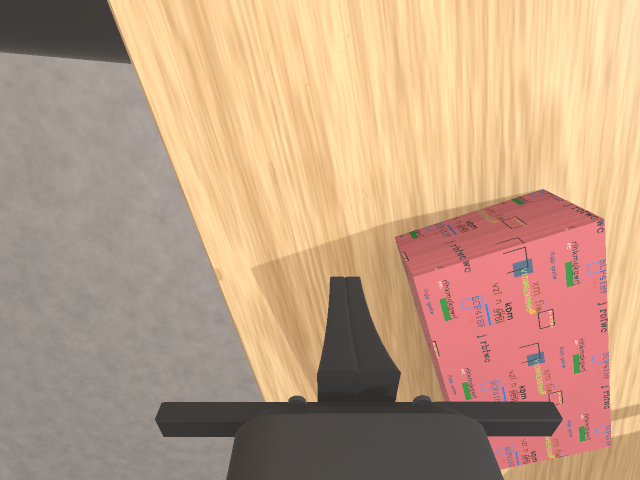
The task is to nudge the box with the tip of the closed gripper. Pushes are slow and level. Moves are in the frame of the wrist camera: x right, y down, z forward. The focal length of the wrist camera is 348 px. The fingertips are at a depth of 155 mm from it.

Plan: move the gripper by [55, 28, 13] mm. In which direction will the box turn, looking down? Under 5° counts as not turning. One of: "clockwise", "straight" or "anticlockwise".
clockwise
